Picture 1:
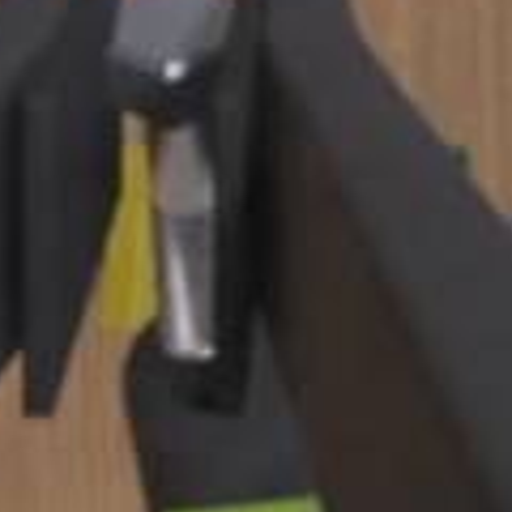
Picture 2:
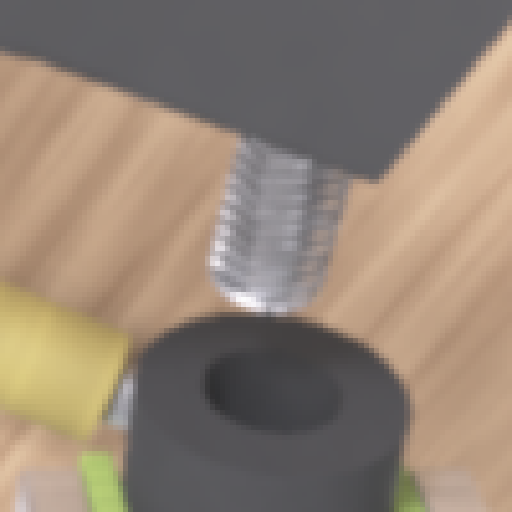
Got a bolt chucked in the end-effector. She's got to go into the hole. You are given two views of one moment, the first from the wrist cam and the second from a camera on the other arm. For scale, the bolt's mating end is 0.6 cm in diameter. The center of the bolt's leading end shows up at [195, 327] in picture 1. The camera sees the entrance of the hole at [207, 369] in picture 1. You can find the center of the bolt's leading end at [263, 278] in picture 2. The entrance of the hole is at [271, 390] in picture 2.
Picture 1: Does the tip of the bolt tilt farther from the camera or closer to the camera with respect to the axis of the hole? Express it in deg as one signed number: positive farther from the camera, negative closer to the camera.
-2.9
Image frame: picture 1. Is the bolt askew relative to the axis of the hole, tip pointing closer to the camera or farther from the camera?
closer
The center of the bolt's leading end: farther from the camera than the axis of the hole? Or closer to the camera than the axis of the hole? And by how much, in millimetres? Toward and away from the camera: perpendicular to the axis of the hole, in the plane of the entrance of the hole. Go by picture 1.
1.3 mm closer
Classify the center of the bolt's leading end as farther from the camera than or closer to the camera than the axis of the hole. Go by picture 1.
closer
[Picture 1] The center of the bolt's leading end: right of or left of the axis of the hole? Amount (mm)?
0.4 mm left
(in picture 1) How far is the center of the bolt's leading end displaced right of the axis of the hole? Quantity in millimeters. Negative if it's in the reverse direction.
-0.4
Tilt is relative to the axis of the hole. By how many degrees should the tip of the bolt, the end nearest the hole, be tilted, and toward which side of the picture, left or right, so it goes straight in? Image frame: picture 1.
4.0° to the right
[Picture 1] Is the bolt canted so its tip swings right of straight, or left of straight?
Left
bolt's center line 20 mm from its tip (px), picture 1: [182, 135]
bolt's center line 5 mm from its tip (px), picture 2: [284, 199]
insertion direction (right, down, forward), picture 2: [0.00, 0.82, 0.57]
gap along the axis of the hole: 7.1 mm
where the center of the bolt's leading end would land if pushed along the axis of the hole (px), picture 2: [245, 389]
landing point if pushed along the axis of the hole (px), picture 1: [204, 384]
